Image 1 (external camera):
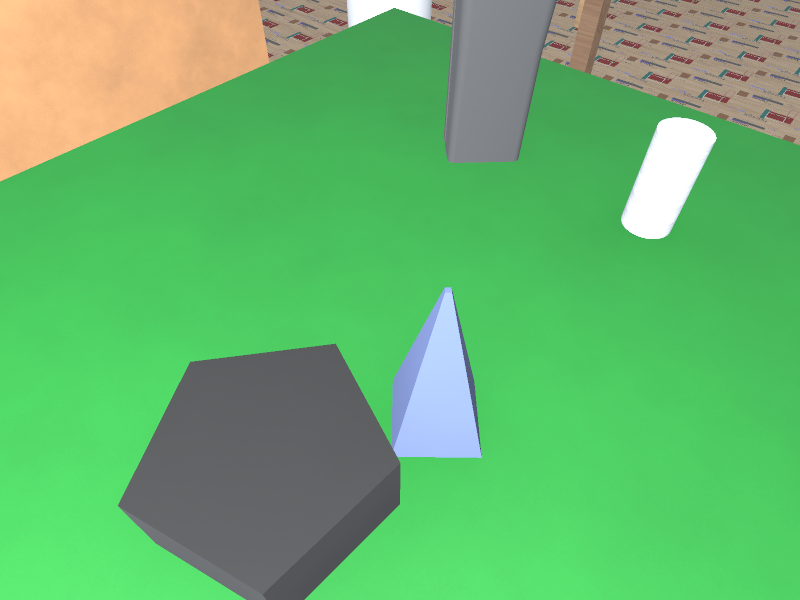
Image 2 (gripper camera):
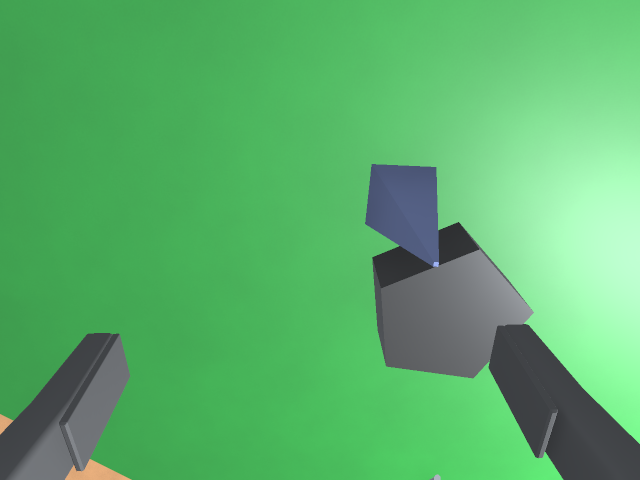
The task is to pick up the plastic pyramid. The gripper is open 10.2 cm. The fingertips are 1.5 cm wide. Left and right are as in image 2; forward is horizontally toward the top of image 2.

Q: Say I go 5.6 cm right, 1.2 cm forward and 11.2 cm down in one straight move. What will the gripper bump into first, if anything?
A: Nothing
